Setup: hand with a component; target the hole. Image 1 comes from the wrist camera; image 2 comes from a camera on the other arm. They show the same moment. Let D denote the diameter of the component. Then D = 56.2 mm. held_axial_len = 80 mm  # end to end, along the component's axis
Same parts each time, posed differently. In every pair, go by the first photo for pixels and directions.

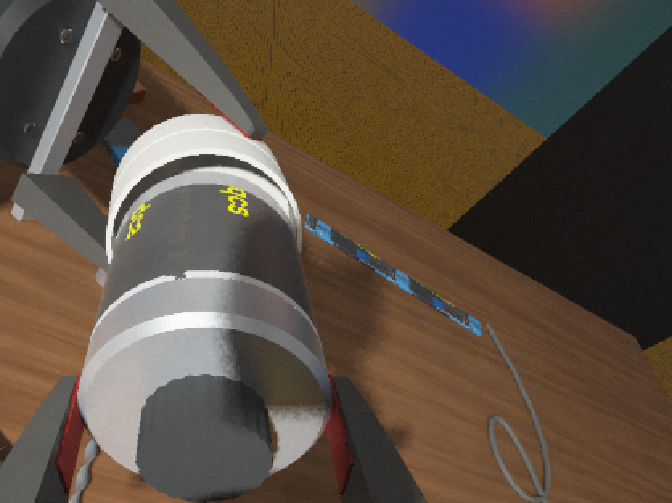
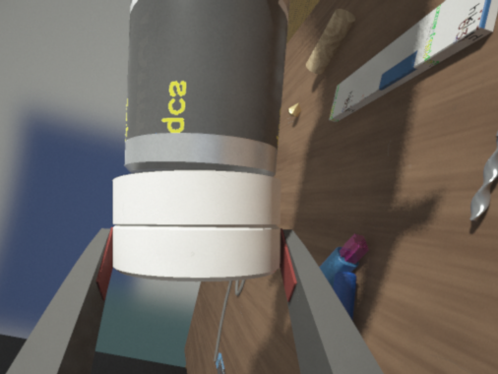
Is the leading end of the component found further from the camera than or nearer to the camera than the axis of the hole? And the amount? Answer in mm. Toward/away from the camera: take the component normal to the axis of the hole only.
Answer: further, 1.3 mm

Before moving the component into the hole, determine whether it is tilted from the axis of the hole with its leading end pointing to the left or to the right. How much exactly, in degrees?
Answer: right, 4.6 degrees

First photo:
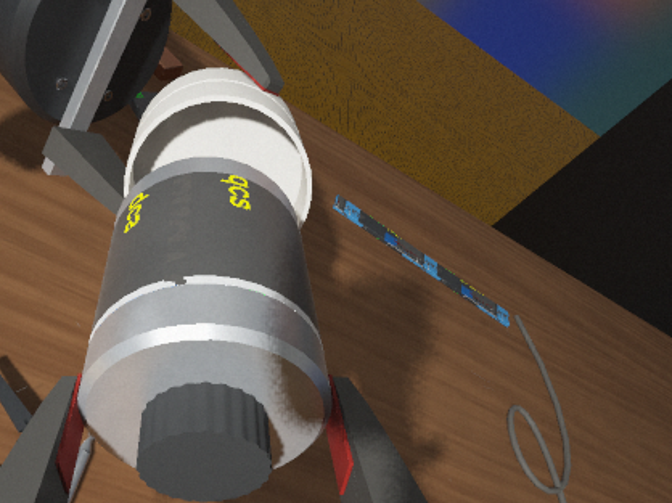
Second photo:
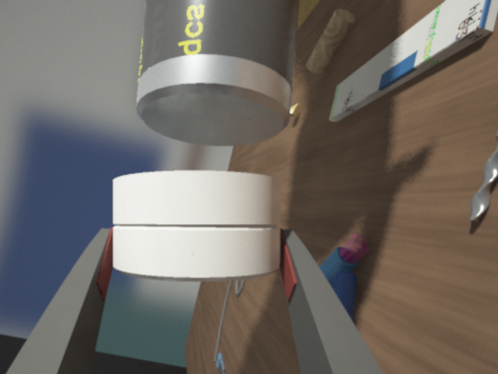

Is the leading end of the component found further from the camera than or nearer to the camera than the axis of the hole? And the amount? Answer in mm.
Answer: further, 4.1 mm

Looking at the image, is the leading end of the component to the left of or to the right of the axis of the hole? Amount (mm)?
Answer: left, 3.7 mm

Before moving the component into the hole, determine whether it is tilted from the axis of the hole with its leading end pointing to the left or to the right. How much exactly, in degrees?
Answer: right, 0.3 degrees
